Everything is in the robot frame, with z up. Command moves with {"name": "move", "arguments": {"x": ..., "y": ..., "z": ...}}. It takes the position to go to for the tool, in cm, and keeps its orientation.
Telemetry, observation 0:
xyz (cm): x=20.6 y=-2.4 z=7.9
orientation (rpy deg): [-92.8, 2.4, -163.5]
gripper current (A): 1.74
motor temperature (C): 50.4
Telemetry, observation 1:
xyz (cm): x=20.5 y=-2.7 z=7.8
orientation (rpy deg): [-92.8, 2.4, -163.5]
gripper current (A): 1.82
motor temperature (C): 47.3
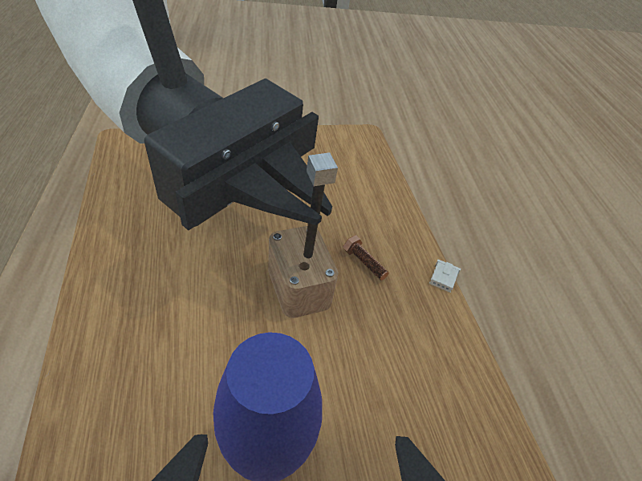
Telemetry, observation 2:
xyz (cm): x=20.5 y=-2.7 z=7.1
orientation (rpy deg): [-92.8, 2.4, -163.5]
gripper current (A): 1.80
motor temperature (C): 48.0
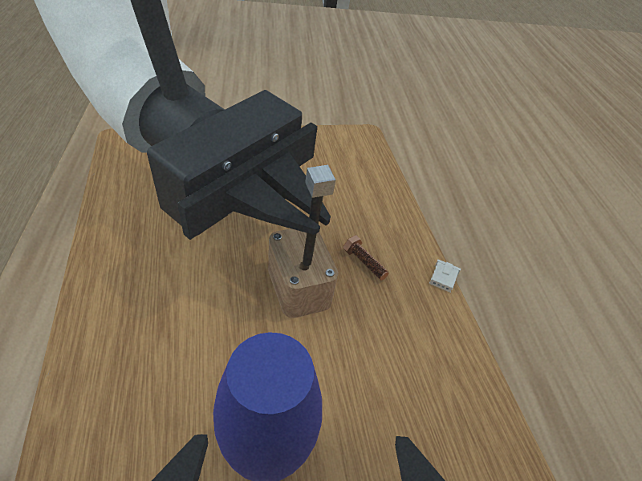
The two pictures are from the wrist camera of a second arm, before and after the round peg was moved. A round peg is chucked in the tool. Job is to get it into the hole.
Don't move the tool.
{"name": "move", "arguments": {"x": 20.5, "y": -2.7, "z": 7.1}}

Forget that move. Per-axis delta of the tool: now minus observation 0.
x=-0.1 y=-0.3 z=-0.8
